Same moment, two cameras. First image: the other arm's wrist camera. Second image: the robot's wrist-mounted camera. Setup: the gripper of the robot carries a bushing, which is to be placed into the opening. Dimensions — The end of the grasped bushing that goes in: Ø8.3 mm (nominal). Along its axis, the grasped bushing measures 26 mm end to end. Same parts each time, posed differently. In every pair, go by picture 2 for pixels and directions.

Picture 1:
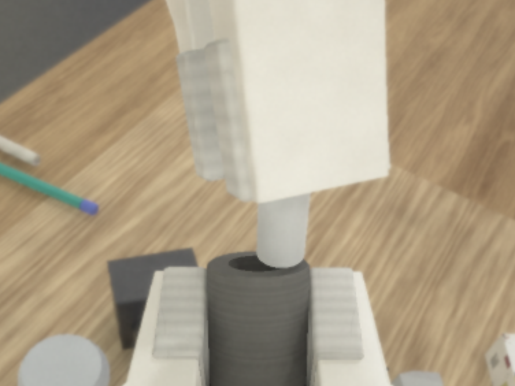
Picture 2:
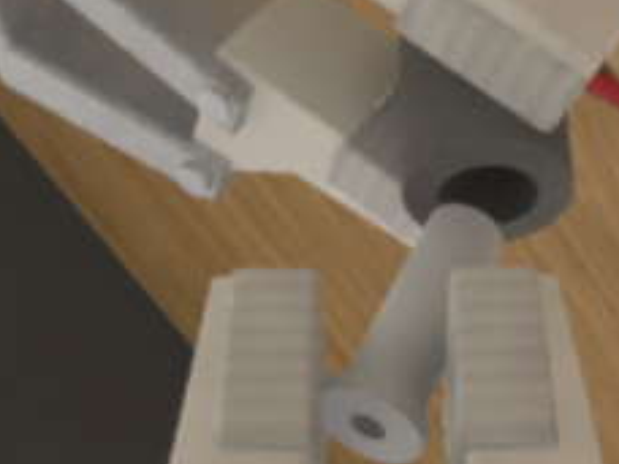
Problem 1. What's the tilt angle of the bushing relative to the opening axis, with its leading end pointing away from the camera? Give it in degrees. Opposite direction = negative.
9

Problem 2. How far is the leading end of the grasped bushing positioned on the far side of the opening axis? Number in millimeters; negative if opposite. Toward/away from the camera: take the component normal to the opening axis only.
3.1

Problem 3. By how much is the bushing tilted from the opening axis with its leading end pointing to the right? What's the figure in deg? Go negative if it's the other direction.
23

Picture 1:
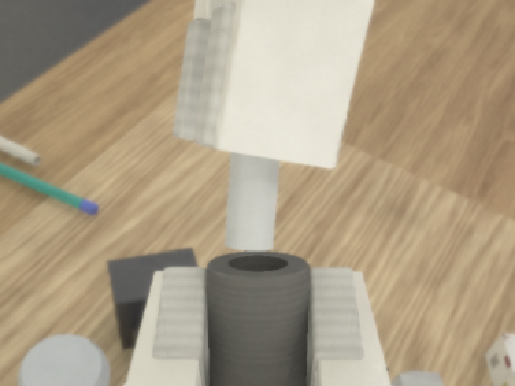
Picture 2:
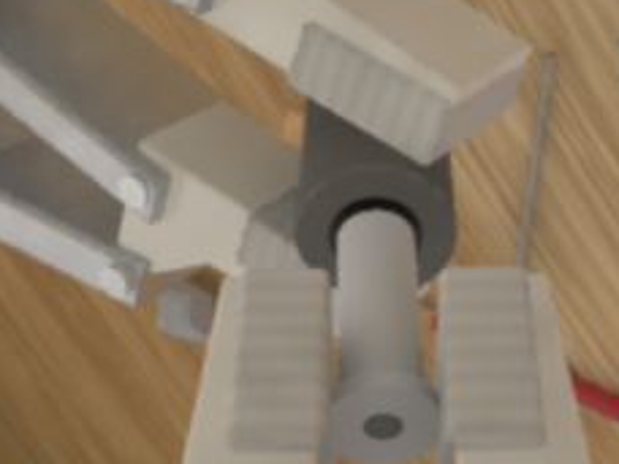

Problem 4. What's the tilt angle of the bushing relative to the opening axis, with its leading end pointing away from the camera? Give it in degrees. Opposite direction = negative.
-5

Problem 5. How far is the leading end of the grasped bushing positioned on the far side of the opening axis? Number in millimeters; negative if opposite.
-1.7

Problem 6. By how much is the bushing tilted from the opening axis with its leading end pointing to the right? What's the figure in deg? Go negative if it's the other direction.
-1

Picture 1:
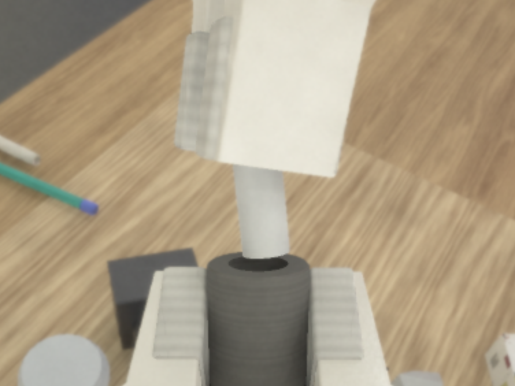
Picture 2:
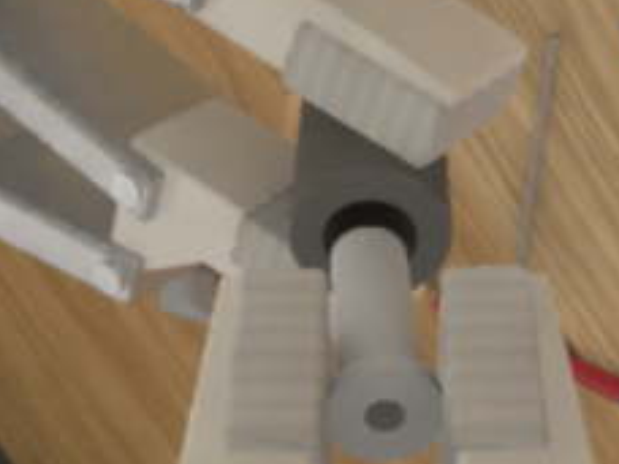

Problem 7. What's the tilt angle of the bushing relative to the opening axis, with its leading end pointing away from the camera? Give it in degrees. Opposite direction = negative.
5

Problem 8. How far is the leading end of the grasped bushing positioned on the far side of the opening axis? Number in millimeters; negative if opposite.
1.4

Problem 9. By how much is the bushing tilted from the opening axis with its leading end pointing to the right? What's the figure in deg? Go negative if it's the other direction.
-4
